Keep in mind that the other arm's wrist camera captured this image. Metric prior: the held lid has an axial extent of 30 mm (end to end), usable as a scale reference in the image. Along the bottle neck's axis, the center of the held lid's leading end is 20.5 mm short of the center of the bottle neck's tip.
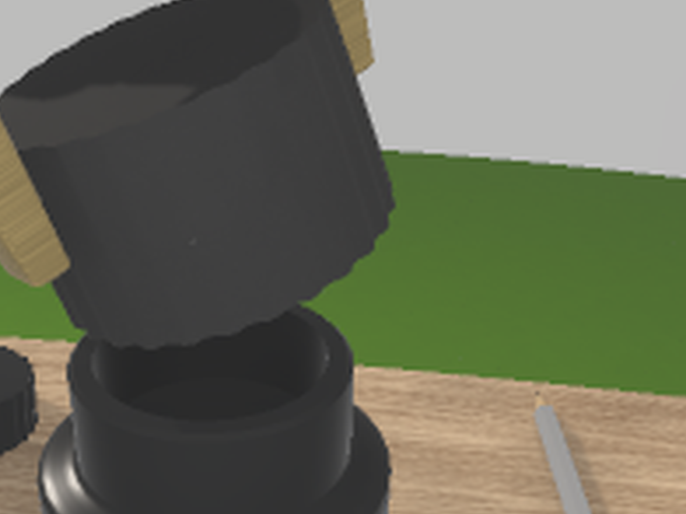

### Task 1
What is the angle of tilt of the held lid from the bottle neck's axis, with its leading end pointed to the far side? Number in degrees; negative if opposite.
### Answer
3
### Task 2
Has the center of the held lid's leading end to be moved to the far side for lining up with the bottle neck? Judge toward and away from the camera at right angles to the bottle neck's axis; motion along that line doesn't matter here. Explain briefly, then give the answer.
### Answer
Leading end at (225, 240), bottle neck at (209, 353)
Gap along the axis ≈ 20.5 mm
Pushed straight on, it lands at (229, 361)
Its miss has a component of 8.4 px to the near side
Scale that way ≈ 3.32 px/mm
Offset = 8.4 / 3.32 = 2.5 mm
Answer: yes
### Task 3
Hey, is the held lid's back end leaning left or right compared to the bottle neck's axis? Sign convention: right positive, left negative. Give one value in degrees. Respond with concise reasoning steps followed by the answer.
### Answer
Leading end at (225, 240)
30 mm back along its center line: (147, 55)
If it were straight, that would be at (214, 39)
The difference has a component of 68.4 px left
At about 7.49 px/mm, that's 68.4 / 7.49 = 9.1 mm
Its back end leans asin(9.1 / 30) = 18° that way, so its leading end points right
Answer: -18
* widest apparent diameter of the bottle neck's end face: 276 px
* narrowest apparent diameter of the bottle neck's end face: 143 px
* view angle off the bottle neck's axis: 59 deg
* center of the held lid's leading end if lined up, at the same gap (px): (204, 234)
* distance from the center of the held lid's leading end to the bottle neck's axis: 4.0 mm
